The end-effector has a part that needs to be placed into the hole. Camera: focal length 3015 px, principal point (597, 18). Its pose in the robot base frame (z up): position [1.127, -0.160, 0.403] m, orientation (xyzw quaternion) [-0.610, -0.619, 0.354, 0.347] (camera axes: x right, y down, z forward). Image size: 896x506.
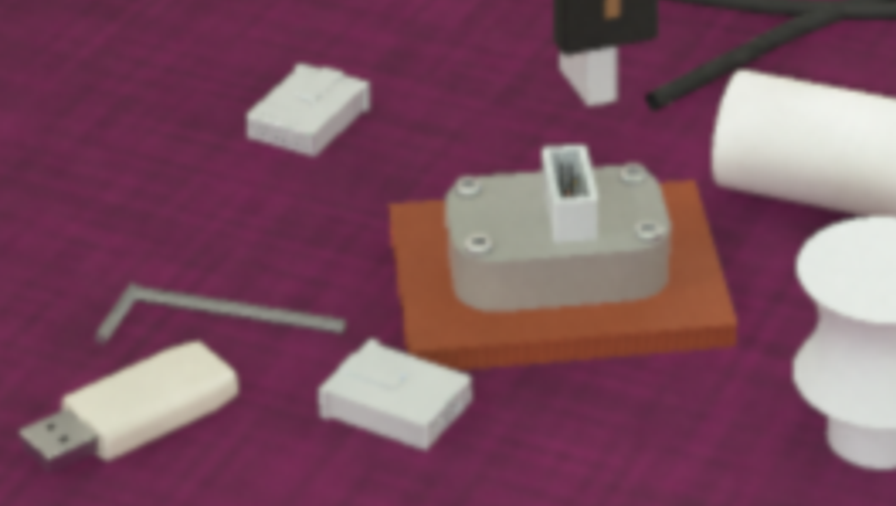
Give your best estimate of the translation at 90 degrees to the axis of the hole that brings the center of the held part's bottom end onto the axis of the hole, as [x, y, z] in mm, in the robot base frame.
[2.6, -4.0, 0.0]
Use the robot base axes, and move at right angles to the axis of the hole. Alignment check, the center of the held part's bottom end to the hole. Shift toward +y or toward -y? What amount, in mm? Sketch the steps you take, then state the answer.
Move to the right ≈ -4.1 mm, along [-0.02, 1.00, 0.00]
Move further from the camera ≈ -2.5 mm, along [-1.00, -0.02, 0.00]
y: -4.1 × 1.0 + -2.5 × -0.02 = -4.0 mm
Final answer: 4.0 mm -y
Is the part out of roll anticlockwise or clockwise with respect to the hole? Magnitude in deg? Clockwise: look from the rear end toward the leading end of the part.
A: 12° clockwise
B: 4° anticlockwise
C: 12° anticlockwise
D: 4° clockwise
C
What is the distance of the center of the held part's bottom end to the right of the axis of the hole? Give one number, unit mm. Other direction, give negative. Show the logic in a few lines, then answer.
Leading end at (587, 84), hole at (569, 173)
Gap along the axis ≈ 21.8 mm
Pushed straight in, it lands at (587, 167)
Its miss has a component of 18.2 px to the right
Scale that way ≈ 4.46 px/mm
Offset = 18.2 / 4.46 = 4.1 mm
Final answer: 4.1
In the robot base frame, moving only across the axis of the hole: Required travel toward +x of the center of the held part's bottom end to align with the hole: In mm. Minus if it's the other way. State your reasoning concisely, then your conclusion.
Move to the right ≈ -4.1 mm, along [-0.02, 1.00, 0.00]
Move further from the camera ≈ -2.5 mm, along [-1.00, -0.02, 0.00]
x: -4.1 × -0.02 + -2.5 × -1.0 = 2.6 mm
Final answer: 2.6
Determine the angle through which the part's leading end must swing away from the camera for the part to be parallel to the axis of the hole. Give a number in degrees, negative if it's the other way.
4
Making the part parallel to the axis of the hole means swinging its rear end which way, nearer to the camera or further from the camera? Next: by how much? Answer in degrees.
4° nearer
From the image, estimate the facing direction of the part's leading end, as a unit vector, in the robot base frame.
[0.07, 0.01, -1.00]
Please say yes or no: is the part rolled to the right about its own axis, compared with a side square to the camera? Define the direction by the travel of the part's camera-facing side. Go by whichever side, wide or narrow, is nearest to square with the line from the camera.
Yes
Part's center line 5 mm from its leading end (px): (587, 64)
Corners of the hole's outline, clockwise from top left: (549, 151), (579, 149), (590, 196), (559, 199)
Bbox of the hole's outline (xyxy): [549, 149, 590, 199]
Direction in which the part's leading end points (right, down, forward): [0.01, 0.90, 0.45]
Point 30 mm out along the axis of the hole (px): (568, 59)
